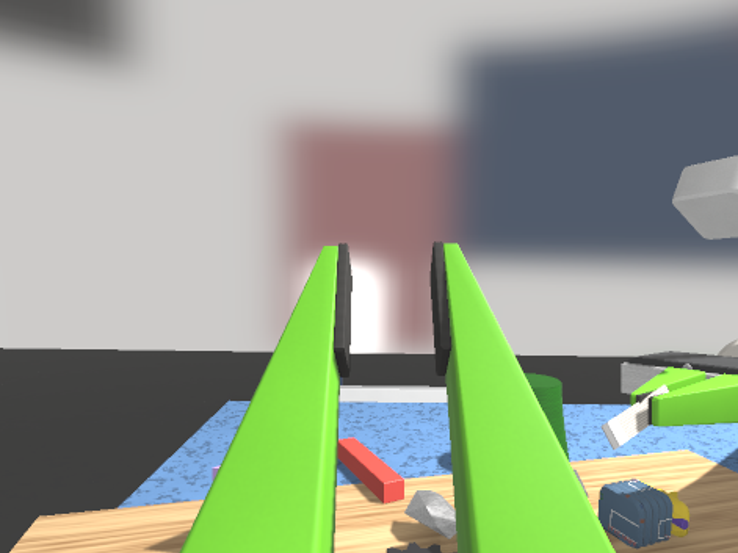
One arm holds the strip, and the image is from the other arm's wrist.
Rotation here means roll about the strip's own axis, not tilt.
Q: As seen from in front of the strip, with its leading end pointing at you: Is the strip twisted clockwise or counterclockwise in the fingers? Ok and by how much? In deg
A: counterclockwise, 22°

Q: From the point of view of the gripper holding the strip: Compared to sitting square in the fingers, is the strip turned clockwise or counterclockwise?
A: clockwise

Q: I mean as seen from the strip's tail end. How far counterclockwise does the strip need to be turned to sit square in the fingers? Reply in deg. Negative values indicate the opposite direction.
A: 22
